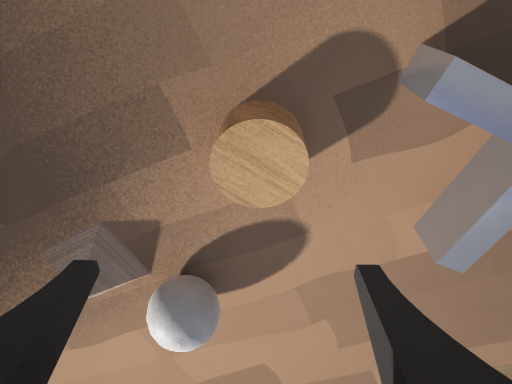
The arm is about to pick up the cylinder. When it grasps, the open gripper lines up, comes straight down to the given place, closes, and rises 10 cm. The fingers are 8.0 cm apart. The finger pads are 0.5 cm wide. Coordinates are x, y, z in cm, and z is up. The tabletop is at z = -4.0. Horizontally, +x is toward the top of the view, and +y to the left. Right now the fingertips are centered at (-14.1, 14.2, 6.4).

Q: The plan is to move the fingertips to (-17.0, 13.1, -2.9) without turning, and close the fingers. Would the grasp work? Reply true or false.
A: false
